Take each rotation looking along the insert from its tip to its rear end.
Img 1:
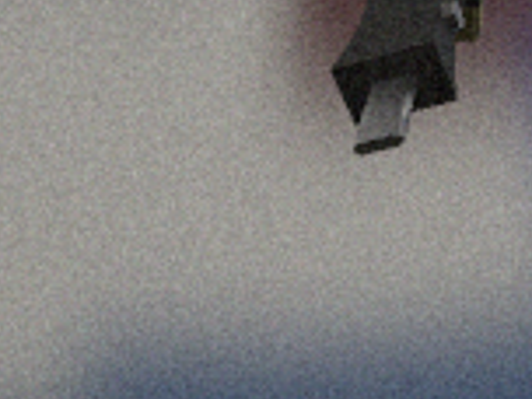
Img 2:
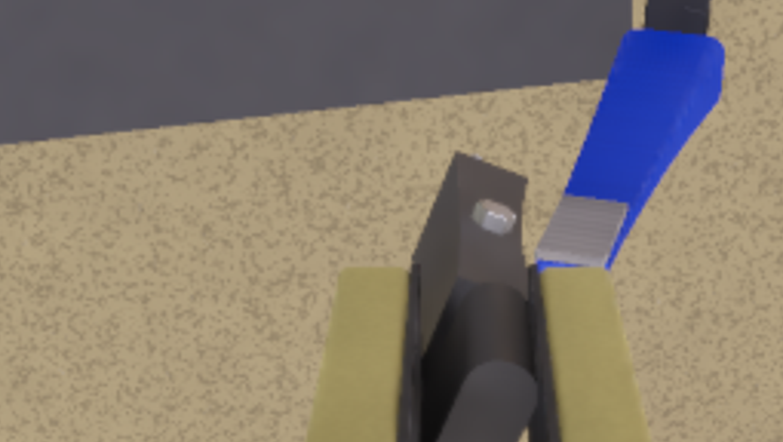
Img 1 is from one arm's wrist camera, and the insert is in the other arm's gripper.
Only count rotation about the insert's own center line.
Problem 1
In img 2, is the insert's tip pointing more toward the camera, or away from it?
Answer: Away
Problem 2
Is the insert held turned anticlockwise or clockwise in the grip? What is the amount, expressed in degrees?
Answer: Anticlockwise, 22°
